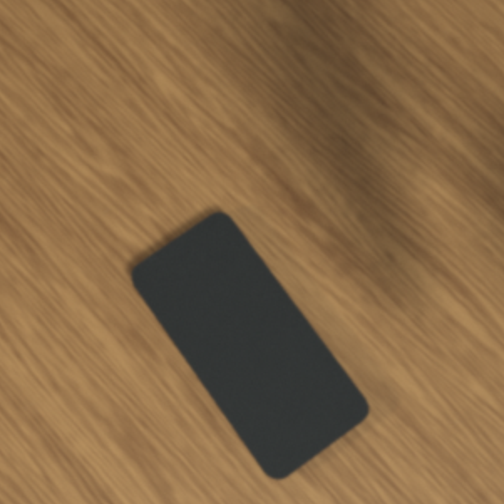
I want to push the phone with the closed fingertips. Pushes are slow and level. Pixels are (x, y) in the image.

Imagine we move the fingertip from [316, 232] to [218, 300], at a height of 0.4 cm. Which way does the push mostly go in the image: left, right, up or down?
left

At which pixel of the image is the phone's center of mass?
[247, 341]

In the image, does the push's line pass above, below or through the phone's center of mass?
Above it

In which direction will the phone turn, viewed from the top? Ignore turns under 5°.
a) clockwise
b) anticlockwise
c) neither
b
